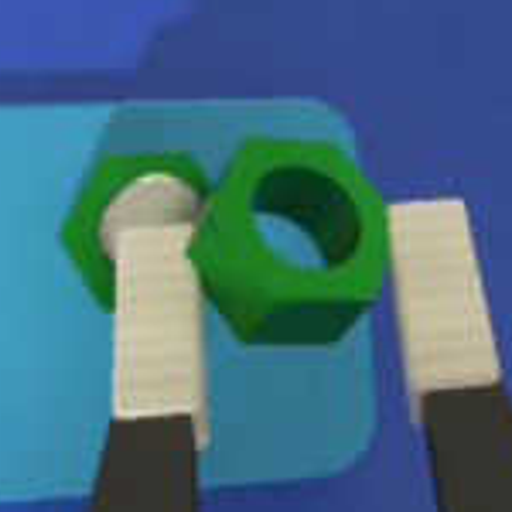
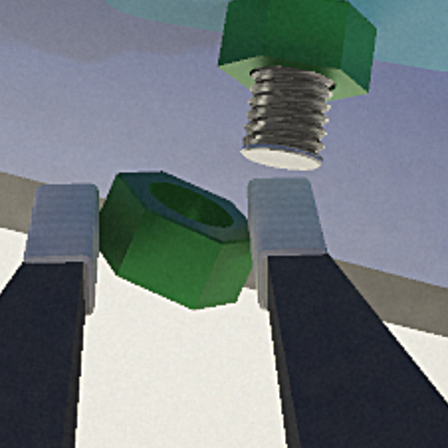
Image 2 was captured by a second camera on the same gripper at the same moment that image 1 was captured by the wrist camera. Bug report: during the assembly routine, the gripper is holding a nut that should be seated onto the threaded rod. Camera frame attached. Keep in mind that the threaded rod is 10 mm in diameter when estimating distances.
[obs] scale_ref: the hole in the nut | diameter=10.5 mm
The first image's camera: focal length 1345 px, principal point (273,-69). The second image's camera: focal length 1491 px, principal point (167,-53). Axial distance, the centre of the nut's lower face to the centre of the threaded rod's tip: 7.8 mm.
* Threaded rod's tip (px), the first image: (158,225)
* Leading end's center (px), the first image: (272,263)
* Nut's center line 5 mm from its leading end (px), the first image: (292,235)
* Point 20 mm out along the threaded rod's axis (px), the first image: (182,212)
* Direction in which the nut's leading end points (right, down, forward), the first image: [-0.36, 0.66, 0.66]
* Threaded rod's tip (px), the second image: (280,160)
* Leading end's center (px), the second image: (191,204)
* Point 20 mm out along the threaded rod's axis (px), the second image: (255,331)
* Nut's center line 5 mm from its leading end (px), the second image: (174,242)
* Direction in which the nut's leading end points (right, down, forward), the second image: [0.39, -0.91, -0.14]
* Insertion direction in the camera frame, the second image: [0.17, -0.93, 0.33]
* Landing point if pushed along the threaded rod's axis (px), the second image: (202,138)
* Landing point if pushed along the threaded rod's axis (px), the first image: (257,265)
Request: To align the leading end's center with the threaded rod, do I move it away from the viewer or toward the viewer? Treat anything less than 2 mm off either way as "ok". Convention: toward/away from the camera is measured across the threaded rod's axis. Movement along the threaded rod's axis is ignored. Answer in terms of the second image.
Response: Away
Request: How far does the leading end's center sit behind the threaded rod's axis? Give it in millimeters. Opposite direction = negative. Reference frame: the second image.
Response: -4.7
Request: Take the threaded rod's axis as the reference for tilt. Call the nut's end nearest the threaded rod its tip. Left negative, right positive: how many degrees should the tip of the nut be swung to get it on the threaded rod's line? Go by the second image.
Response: -14.4°
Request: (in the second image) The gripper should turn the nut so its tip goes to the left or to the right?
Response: So the tip goes to the left.
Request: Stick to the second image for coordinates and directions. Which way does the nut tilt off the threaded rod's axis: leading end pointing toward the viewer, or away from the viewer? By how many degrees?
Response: Toward, 27.1°
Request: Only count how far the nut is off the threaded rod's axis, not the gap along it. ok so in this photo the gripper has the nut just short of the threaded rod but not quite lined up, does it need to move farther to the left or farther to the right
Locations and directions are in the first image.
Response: farther to the left
